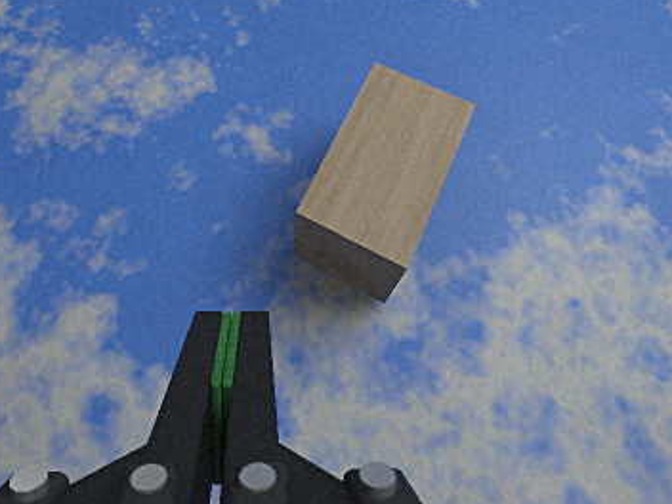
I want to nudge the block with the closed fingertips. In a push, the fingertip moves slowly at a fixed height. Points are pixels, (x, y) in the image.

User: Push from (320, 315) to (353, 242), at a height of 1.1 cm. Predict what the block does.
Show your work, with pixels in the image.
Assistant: In the image, it goes mostly up.
The center of mass is at (379, 184). Projected to the push's height, it's at (374, 200).
The push's line passes through the center of mass.
Pushing up, through the center of mass, slides it with almost no turn.
Answer: It slides along with almost no turn.
